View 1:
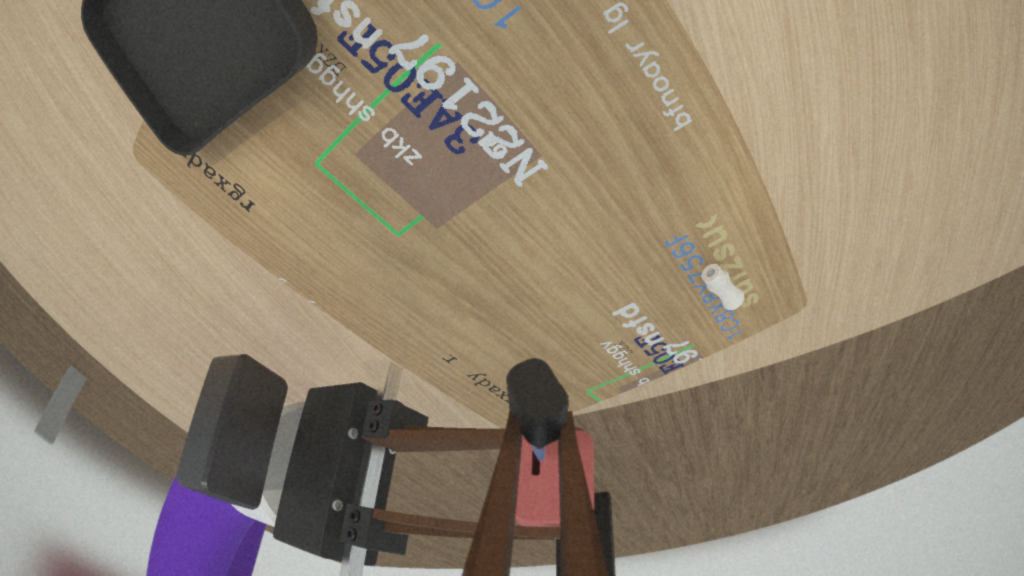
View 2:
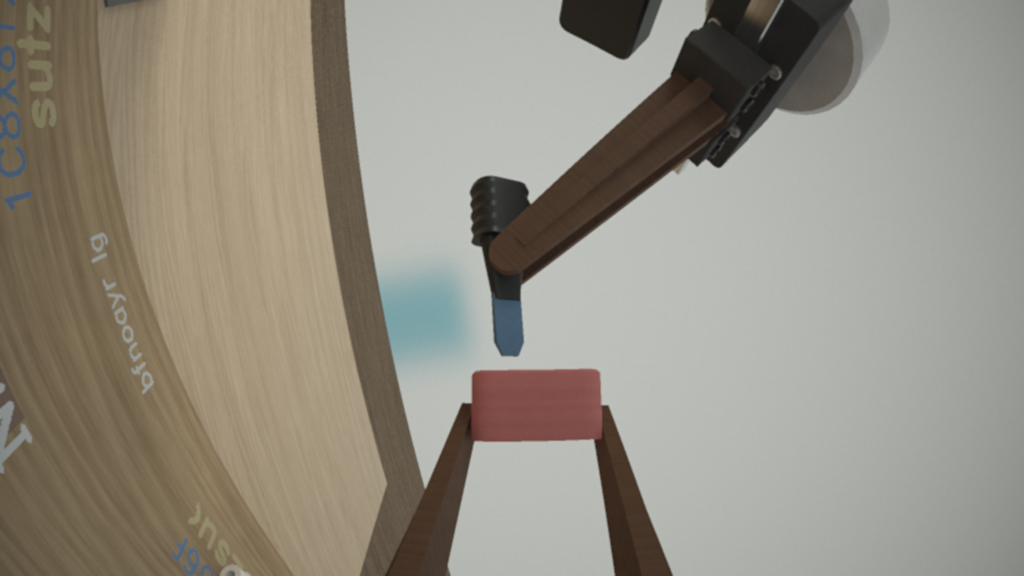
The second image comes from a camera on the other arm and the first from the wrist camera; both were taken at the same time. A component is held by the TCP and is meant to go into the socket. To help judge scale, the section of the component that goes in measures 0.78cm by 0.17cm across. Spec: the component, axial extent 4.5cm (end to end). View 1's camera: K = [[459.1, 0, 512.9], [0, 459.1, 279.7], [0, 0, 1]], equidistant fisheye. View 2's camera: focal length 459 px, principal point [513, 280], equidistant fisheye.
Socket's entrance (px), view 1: [536, 461]
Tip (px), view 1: [536, 453]
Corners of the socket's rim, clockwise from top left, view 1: [532, 448], [540, 448], [539, 475], [531, 475]
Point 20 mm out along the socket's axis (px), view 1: [536, 444]
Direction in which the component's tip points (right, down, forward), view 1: [0.04, 0.64, 0.77]
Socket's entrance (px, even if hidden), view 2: [518, 372]
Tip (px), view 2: [510, 356]
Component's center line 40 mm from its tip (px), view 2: [500, 203]
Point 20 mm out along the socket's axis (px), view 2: [517, 290]
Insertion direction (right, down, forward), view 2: [0.01, 0.95, -0.30]
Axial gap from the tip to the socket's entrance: 4 mm
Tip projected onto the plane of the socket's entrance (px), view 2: [510, 372]
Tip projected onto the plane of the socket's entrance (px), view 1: [536, 456]
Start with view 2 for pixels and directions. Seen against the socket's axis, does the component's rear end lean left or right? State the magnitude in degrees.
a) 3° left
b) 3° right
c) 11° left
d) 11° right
a
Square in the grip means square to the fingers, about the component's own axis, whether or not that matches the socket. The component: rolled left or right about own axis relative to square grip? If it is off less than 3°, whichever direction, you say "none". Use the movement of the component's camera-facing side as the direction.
Right
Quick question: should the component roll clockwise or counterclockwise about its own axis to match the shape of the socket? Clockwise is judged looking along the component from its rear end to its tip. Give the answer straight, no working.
Clockwise
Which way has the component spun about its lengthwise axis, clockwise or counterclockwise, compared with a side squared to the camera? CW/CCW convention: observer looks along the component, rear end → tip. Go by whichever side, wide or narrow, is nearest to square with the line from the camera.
Counterclockwise
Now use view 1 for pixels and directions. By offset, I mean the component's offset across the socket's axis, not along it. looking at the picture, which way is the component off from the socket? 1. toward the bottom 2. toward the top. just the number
2
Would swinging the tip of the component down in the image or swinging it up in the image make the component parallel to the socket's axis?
Up
